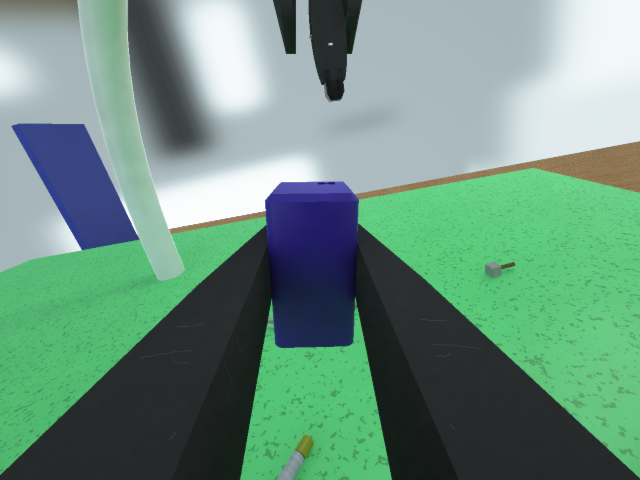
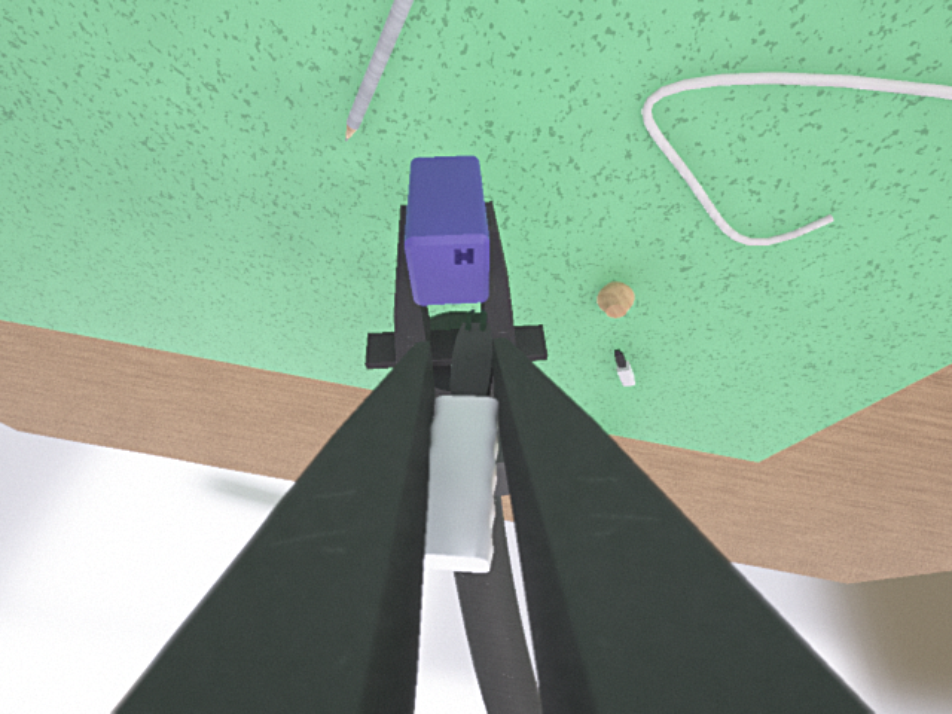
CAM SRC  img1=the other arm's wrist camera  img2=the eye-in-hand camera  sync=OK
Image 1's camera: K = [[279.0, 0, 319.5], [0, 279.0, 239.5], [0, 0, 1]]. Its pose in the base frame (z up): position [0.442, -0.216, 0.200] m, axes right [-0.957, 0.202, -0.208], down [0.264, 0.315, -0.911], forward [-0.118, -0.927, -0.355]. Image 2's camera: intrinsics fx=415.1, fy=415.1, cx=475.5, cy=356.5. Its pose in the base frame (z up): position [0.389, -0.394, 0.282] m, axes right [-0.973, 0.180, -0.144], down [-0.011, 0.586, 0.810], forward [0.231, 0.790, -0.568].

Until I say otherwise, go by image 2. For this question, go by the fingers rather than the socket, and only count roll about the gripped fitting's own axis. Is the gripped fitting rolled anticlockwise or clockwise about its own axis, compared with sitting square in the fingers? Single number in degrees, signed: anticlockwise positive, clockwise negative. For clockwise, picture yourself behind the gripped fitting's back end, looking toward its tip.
3

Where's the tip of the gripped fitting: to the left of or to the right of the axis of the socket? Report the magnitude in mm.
Right, 2.9 mm

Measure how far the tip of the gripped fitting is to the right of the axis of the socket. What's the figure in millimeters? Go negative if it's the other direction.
2.9

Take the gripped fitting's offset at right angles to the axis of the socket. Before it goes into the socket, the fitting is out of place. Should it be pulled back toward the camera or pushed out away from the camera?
Pushed out

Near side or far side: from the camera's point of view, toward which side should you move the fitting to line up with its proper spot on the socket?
Far side

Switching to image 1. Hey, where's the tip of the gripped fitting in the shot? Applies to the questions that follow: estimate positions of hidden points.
(335, 100)

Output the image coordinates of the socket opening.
(326, 183)

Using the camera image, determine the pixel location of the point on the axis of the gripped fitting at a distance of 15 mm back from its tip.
(329, 45)

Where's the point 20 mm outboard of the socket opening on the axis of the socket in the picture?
(326, 120)

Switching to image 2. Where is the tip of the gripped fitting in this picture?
(478, 314)

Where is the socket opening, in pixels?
(464, 256)

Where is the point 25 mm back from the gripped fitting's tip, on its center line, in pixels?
(470, 391)

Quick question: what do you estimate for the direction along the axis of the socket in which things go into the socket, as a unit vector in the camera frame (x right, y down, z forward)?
[-0.06, -0.80, 0.60]

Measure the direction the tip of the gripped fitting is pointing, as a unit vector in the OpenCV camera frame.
[0.08, -0.80, 0.60]

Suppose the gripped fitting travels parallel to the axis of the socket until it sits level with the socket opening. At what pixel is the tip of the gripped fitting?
(473, 253)

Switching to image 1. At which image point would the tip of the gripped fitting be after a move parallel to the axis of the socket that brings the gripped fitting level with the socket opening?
(334, 182)
